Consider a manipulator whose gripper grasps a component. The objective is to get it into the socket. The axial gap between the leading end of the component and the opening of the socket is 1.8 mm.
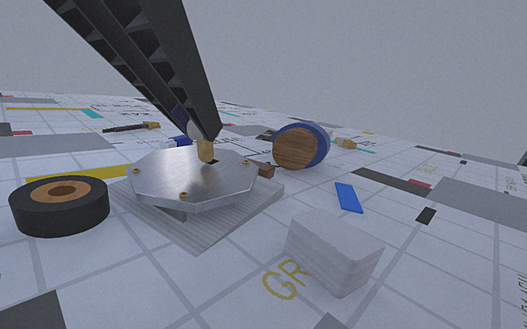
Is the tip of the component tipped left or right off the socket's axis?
right
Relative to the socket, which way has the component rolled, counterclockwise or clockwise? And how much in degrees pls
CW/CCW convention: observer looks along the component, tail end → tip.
Can't tell exactly from this view: somewhere between 9° clockwise and 32° counterclockwise. I'd look again from closer, or from another side.
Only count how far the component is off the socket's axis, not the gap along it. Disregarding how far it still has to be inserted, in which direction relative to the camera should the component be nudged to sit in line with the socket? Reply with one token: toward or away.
away
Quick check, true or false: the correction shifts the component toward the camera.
False
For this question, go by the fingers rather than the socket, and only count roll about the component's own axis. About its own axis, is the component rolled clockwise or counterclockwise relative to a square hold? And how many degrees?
Can't tell exactly from this view: somewhere between 29° clockwise and 12° counterclockwise. A closer look or another angle would help.
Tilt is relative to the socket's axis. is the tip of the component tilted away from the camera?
no
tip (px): (206, 161)
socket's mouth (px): (210, 161)
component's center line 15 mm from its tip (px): (204, 139)
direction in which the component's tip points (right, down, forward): [0.07, 0.95, 0.29]
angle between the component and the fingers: 44°
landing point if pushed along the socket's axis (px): (206, 164)
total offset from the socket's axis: 0.58 cm
